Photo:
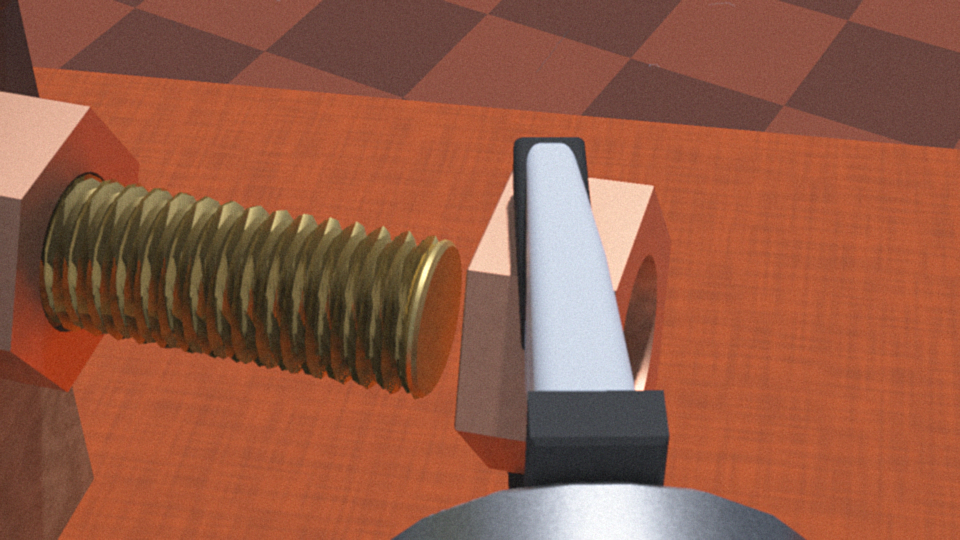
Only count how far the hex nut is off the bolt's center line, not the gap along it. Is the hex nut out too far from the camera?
Yes
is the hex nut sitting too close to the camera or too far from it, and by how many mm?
too far from the camera, 0.9 mm
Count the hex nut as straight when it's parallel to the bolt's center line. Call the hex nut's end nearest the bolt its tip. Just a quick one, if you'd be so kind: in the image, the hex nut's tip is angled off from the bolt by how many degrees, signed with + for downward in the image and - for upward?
+2°
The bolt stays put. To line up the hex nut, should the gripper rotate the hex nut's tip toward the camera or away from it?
Rotate the tip 2° toward the camera.
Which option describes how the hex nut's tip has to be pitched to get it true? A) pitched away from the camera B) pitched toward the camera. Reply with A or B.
B
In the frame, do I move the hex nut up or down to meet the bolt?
down
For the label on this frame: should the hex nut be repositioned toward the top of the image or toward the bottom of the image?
Bottom
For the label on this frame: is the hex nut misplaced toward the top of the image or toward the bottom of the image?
Top
